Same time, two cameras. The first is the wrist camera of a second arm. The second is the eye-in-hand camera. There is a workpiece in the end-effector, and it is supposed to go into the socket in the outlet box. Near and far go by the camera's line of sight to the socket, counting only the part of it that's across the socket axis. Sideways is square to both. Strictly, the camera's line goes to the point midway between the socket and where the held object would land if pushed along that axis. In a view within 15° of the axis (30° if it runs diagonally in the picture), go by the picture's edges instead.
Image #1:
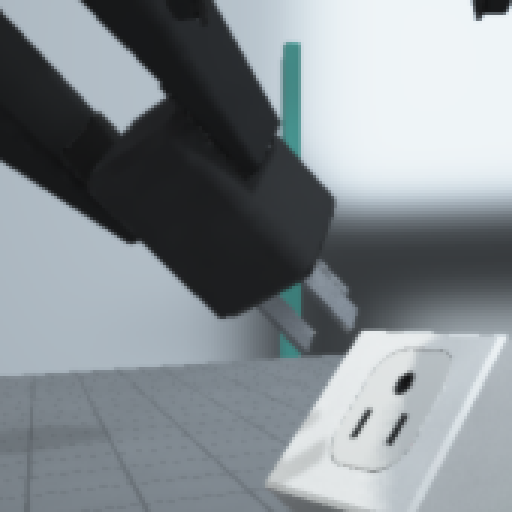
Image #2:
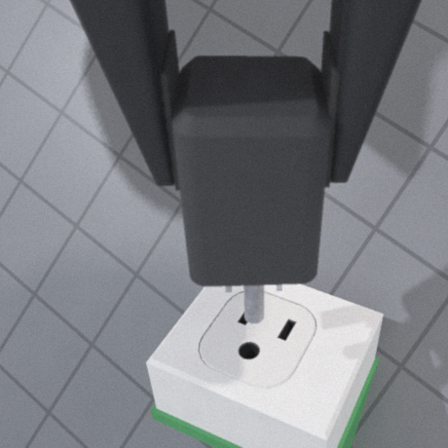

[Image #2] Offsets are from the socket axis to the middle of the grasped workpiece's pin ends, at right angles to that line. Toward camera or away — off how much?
6 mm toward the camera.
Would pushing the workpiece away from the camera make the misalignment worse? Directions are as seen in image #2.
No
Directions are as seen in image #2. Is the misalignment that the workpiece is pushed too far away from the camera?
No
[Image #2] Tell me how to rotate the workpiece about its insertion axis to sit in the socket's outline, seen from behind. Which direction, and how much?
Clockwise, 28 degrees
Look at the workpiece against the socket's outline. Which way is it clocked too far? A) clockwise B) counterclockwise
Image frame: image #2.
B
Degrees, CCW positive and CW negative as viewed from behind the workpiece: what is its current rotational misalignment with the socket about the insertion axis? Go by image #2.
28°
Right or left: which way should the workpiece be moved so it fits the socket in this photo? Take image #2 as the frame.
right
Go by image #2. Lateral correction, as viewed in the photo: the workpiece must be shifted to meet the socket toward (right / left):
Right
